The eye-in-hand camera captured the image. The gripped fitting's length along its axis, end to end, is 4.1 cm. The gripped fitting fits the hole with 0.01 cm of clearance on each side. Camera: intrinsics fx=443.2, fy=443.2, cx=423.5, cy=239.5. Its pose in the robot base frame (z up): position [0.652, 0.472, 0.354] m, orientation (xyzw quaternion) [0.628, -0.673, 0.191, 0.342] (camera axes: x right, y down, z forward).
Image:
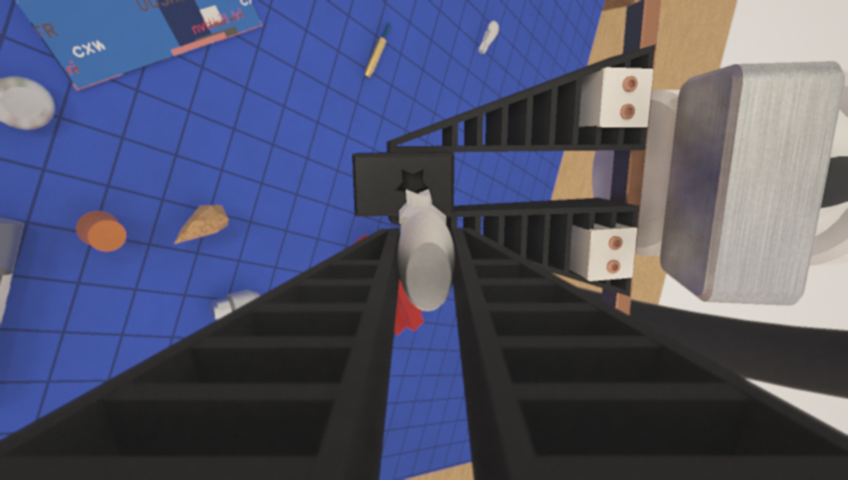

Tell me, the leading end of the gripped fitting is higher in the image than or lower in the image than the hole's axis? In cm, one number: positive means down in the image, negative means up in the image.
0.27
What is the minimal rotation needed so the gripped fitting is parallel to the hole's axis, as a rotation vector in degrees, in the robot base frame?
[-2, 6, -5]
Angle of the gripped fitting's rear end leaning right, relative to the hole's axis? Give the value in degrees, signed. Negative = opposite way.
2
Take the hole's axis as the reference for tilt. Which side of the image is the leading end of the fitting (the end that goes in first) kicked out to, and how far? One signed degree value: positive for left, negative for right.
2°
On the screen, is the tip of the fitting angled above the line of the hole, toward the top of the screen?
Yes
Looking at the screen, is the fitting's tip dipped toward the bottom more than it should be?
No
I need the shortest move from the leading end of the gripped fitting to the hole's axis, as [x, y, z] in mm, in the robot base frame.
[2.7, 0.9, -0.8]
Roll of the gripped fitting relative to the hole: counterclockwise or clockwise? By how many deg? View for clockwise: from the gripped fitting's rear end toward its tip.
0°
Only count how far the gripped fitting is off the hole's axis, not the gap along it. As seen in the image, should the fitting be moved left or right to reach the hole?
Left
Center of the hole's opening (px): [412, 184]
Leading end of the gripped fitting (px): [417, 203]
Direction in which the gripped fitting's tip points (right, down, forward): [-0.06, -0.35, 0.93]
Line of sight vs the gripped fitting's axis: 16°
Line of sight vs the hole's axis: 6°
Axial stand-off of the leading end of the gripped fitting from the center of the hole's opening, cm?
Unclear when looking along the axis: roughly 1.00 to 2.30 cm. A side view would settle it.
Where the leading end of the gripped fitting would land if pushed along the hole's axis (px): [416, 194]
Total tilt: 8°
